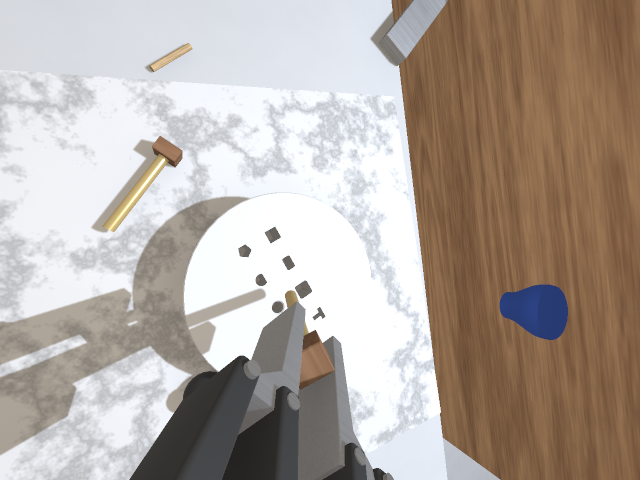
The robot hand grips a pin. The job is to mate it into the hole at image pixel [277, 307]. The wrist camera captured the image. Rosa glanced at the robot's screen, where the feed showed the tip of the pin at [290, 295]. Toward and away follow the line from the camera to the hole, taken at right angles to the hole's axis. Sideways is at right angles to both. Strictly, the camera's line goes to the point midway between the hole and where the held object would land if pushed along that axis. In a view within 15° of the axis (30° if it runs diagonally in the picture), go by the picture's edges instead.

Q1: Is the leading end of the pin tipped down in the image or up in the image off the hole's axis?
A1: Up
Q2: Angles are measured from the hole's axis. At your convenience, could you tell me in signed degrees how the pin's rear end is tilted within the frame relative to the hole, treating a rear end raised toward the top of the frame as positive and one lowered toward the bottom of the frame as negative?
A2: -19°
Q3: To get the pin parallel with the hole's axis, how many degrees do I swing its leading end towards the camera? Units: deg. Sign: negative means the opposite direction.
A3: +3
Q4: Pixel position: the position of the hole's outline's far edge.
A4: [282, 309]
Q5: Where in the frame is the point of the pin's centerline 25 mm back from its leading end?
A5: [296, 315]
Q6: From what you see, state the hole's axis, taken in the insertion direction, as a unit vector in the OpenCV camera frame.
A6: [-0.42, 0.04, 0.91]
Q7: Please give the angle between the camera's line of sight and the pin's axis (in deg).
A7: 25
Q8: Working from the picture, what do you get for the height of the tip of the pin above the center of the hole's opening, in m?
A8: 0.0184
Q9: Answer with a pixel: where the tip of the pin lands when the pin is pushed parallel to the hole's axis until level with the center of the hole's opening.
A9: [281, 291]
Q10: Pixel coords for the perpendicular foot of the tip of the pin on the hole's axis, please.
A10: [286, 312]
